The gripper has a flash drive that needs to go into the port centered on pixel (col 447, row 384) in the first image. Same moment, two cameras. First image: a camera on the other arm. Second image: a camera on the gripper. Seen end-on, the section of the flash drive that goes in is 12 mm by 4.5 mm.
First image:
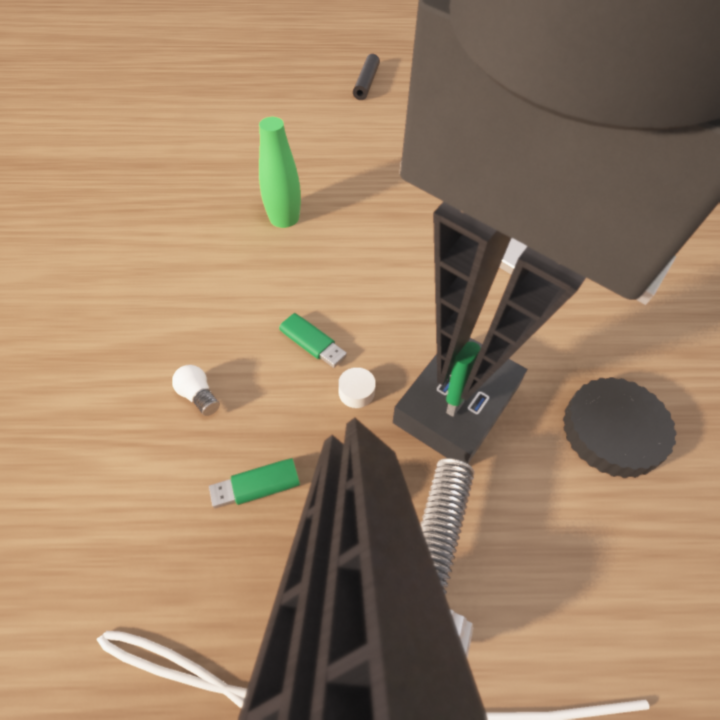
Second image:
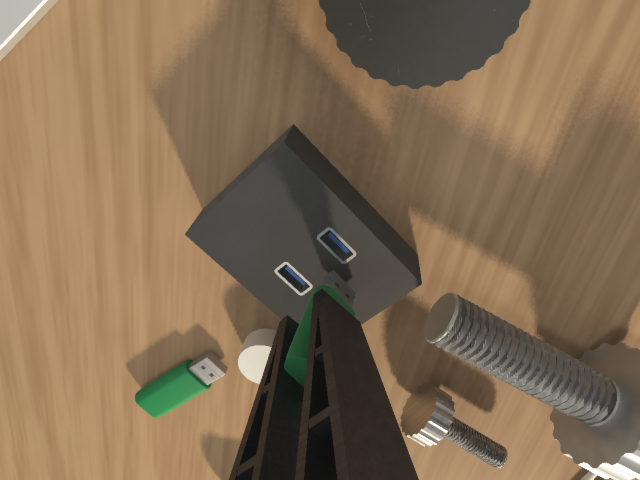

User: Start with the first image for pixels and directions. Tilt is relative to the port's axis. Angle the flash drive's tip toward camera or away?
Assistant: away
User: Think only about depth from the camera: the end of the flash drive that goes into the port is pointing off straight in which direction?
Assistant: Toward the camera
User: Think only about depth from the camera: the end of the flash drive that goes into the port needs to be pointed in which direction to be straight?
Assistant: Away from the camera
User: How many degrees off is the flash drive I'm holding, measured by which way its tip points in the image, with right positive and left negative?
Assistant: 3°
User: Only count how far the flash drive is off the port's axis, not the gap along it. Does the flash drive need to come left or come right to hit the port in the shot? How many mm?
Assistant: Left, 8.1 mm
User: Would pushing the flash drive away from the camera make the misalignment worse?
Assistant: No
